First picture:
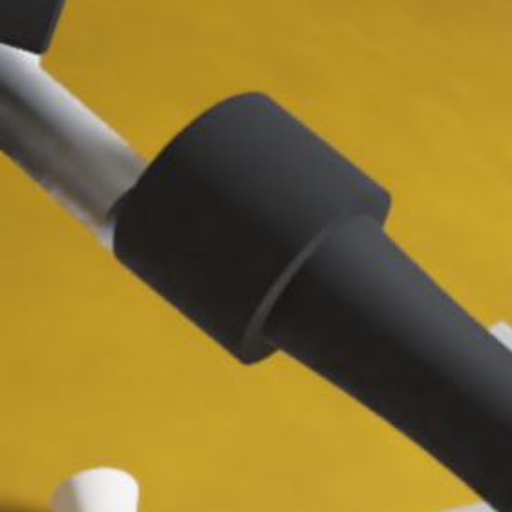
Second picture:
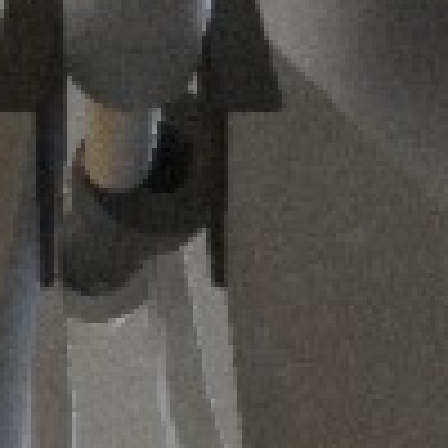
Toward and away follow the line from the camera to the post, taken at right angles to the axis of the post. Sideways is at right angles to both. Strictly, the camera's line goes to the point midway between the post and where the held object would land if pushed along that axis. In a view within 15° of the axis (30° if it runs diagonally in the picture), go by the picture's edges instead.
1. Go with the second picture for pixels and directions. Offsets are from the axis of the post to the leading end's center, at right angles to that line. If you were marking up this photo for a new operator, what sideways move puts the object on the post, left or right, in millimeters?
Left, 4.7 mm
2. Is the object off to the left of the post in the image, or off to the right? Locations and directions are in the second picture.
It's off to the right.
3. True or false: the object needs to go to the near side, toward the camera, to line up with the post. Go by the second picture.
True
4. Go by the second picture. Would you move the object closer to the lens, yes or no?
Yes
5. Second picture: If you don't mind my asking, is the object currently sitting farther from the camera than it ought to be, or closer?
farther
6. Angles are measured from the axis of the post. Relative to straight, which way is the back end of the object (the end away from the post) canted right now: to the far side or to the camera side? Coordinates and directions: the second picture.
Far side
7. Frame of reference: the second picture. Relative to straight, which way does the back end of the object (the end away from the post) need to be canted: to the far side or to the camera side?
Camera side
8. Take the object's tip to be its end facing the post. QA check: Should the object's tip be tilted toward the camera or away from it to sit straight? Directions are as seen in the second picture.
The tip should be tilted 12° away from the camera.
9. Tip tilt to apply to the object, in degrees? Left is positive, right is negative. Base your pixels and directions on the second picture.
+7°
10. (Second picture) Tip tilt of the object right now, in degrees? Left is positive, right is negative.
-7°
